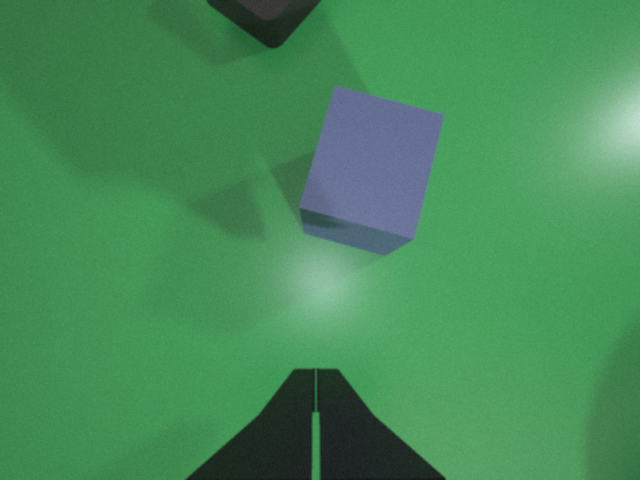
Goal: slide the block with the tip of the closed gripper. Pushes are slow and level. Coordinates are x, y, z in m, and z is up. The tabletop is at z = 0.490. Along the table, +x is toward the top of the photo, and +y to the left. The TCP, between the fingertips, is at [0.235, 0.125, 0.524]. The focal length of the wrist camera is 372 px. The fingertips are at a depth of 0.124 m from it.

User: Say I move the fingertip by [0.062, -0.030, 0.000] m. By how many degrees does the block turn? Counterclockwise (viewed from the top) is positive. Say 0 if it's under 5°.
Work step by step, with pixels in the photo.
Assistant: The push goes from [316, 372] to [398, 192].
In the photo, it goes mostly up.
The center of mass is at [363, 182]. Projected to the push's height, it's at [367, 174].
The push's line passes right of the center of mass.
Pushing up, right of the center of mass, turns it counterclockwise.
Answer: 27

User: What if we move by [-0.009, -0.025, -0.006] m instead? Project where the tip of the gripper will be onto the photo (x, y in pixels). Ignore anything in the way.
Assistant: [387, 396]

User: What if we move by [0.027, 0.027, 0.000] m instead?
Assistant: [237, 292]

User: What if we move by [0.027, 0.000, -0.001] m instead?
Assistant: [316, 291]
